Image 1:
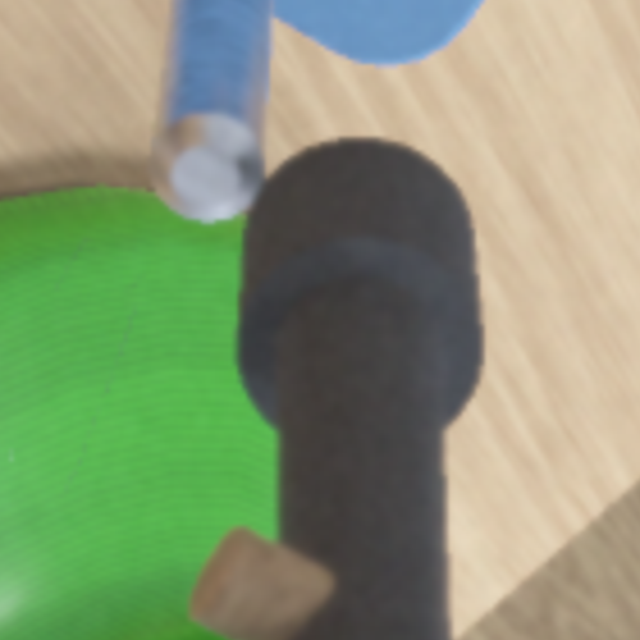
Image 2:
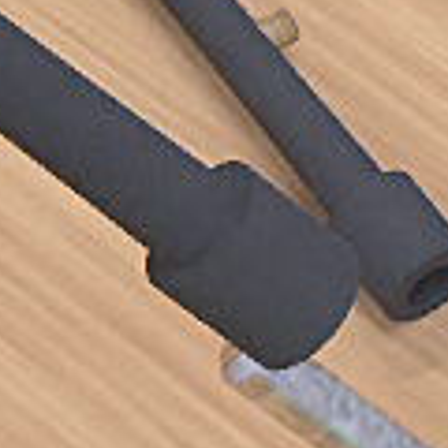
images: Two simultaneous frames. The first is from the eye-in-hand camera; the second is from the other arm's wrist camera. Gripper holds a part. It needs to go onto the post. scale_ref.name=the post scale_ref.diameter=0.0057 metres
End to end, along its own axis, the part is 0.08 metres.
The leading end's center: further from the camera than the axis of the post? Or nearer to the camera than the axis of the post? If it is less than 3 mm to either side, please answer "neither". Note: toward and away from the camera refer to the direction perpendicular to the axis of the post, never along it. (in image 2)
Nearer
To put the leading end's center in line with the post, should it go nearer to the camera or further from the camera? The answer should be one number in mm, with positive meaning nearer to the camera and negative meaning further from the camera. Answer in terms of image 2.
-5.9
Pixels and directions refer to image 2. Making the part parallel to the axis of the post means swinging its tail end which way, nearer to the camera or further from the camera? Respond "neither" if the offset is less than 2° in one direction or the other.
neither
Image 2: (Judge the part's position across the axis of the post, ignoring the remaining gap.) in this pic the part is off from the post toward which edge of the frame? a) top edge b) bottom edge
a
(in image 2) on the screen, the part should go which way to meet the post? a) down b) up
a
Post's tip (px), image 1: [206, 177]
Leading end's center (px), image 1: [358, 241]
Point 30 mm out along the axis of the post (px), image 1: [178, 481]
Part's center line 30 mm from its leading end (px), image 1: [362, 554]
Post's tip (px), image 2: [235, 345]
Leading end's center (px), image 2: [308, 308]
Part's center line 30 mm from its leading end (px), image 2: [22, 90]
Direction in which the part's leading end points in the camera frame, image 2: [0.69, 0.56, 0.46]
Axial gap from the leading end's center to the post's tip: 0.1 mm
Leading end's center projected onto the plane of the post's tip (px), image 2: [310, 309]
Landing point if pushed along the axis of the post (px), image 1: [358, 240]
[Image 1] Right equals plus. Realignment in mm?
-7.6 mm
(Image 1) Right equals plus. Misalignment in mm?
7.6 mm
